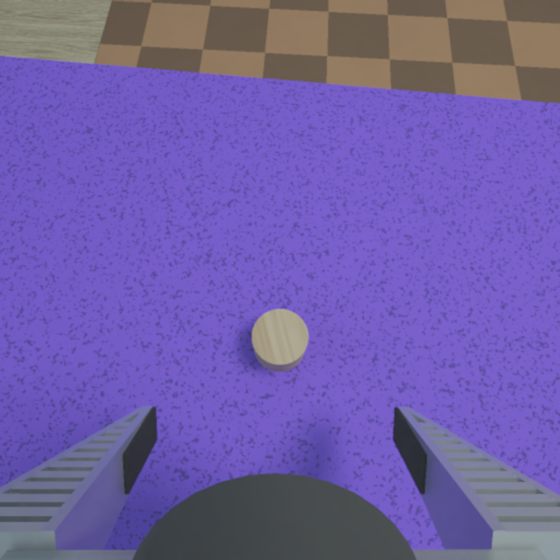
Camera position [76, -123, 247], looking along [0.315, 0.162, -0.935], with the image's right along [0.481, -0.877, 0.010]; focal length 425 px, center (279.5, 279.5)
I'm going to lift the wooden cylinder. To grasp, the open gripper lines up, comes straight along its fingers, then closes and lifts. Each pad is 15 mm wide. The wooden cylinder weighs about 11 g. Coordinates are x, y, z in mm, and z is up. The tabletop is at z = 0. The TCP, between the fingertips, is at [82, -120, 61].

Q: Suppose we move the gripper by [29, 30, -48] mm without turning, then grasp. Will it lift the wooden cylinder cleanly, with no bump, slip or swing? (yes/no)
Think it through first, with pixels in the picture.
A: Open fingertips: [165, 349] and [342, 350]
Their height above the table: 13 mm
Way in: clear.
The fingers overlap it by 15 mm from their tips.
Width at the pads: 29 mm
Once gripped, the pads press on it head-on.
Weight: about 11 g
Center of mass: [279, 341]
The pads can hold that.
Answer: yes

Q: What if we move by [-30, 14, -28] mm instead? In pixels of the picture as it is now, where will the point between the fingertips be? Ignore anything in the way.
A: [217, 469]
